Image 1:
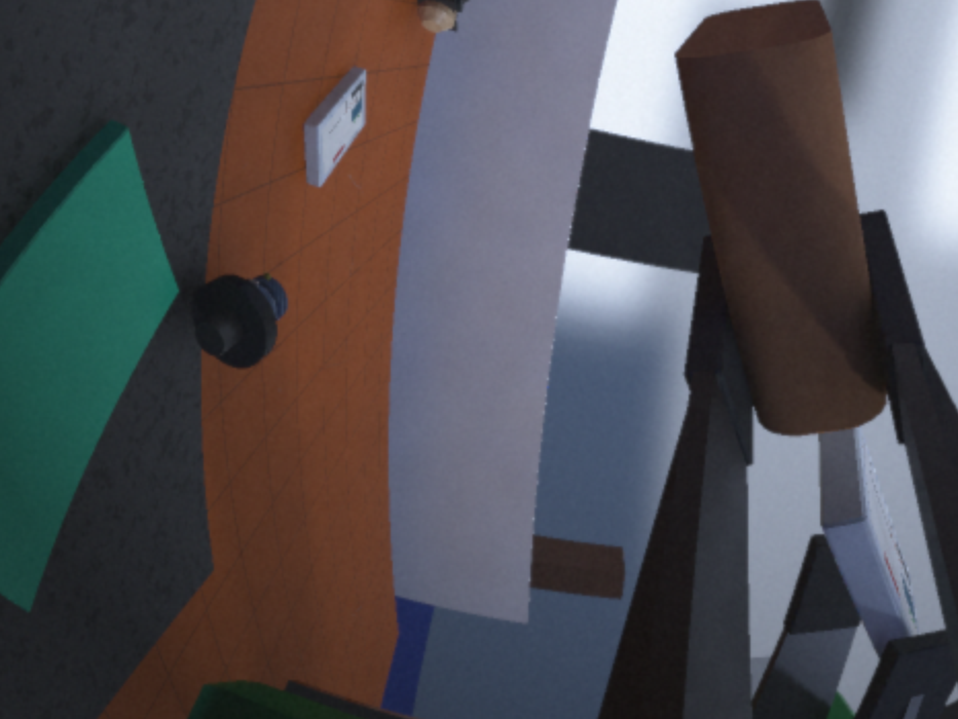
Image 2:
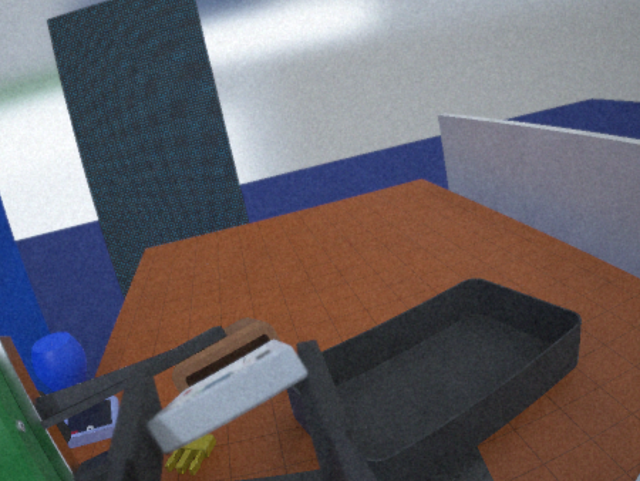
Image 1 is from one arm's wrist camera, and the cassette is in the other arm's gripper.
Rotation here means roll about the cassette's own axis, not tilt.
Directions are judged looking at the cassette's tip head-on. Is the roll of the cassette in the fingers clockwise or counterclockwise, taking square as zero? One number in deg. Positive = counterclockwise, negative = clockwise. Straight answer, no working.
-22
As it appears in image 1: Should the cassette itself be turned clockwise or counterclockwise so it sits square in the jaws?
Counterclockwise
